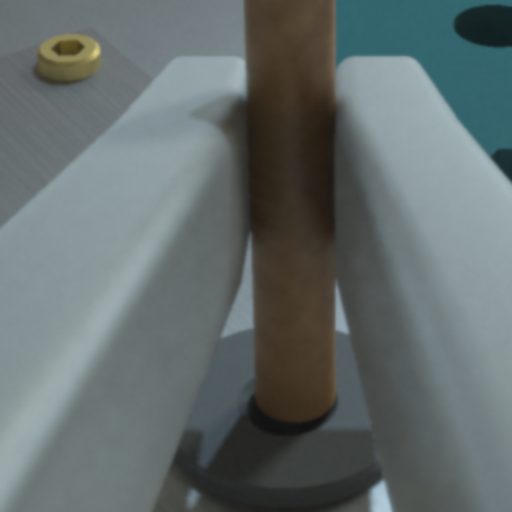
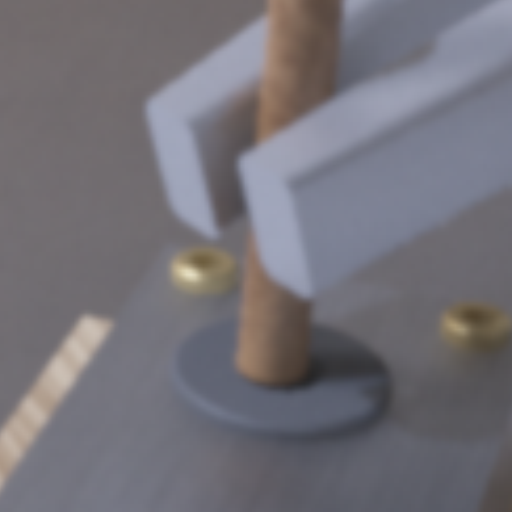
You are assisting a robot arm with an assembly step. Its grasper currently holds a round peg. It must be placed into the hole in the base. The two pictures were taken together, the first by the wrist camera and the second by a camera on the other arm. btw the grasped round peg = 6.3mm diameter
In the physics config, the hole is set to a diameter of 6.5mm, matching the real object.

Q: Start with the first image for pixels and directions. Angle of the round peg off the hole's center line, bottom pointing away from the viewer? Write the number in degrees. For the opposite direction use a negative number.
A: 0
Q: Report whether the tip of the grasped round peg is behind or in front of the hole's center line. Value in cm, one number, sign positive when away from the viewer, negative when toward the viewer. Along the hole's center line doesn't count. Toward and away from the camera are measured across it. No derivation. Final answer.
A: +0.06
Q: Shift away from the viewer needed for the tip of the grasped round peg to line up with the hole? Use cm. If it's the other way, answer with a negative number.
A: -0.06
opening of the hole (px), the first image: (287, 401)
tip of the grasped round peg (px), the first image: (295, 394)
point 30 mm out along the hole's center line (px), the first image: (281, 70)
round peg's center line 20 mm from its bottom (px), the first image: (292, 183)
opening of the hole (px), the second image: (281, 368)
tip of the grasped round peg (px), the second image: (272, 365)
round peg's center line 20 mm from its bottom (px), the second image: (290, 169)
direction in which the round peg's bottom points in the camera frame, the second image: [0.01, 0.89, 0.45]
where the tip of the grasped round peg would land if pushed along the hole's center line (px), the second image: (271, 367)
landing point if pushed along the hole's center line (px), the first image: (295, 396)
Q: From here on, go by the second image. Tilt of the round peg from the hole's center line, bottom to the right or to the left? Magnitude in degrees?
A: 0°
